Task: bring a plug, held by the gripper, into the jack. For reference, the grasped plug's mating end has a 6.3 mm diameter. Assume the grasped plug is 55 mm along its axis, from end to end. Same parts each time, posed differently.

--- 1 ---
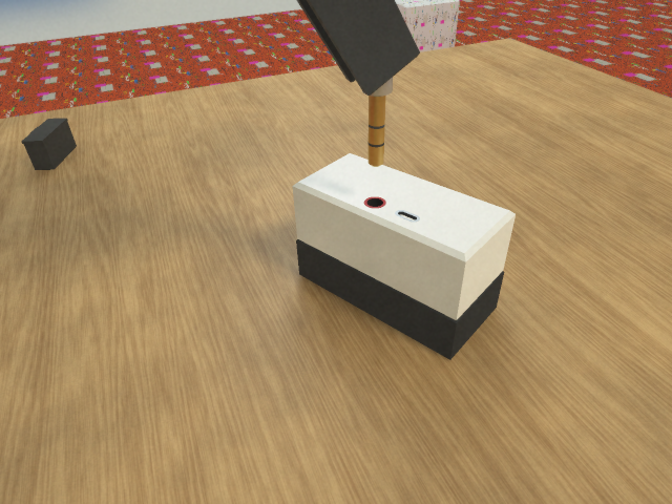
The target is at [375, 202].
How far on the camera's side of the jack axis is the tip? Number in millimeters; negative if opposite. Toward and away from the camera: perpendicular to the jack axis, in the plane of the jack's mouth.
0.0
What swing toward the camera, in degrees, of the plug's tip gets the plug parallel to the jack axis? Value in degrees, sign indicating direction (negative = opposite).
0
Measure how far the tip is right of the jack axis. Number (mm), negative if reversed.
0.0

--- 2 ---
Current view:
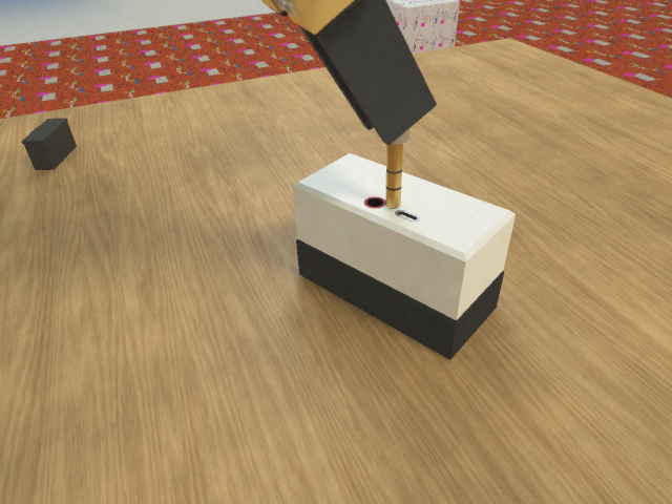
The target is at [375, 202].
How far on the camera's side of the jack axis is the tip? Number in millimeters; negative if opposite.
3.3
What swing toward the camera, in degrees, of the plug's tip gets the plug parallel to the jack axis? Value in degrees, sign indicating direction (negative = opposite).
-2
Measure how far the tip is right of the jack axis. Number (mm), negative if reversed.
7.6

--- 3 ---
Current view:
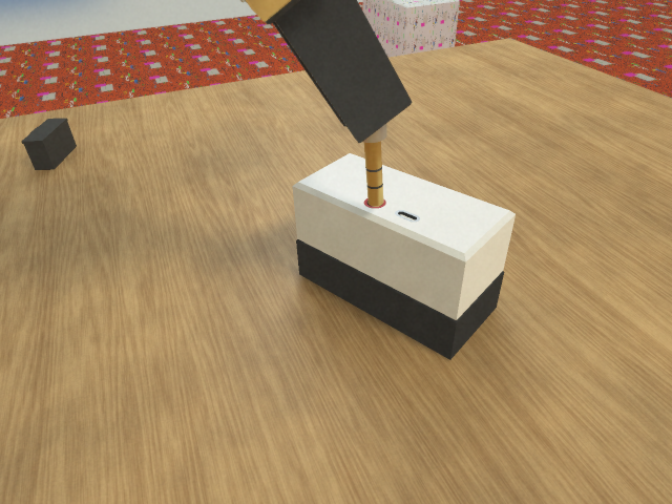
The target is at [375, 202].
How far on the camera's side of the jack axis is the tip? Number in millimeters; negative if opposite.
8.6
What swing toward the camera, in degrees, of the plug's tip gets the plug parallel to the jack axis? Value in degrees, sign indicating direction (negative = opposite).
2
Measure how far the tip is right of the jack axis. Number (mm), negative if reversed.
0.4

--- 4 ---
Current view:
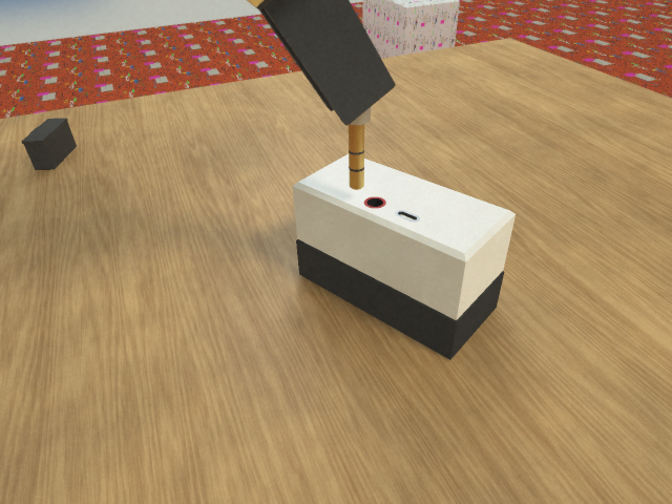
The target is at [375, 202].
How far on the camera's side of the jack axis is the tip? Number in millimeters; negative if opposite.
-1.1
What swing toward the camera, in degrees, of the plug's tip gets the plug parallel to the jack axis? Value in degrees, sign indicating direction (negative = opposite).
0
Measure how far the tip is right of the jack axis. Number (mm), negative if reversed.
-7.8

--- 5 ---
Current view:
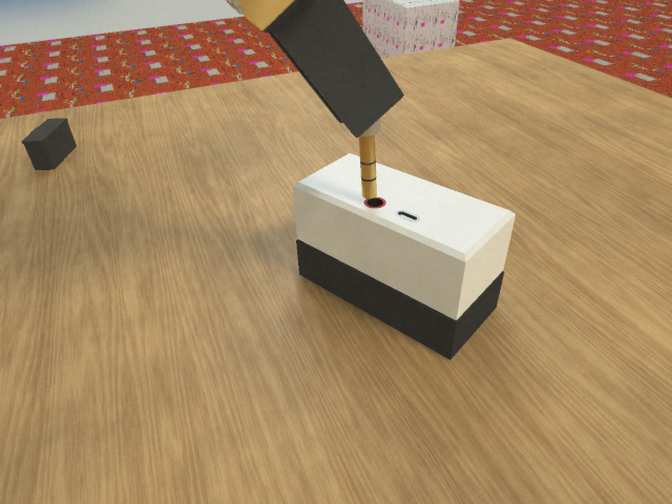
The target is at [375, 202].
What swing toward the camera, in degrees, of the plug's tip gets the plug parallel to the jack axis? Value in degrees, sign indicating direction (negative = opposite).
1
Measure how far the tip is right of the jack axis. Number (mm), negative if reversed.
-2.3
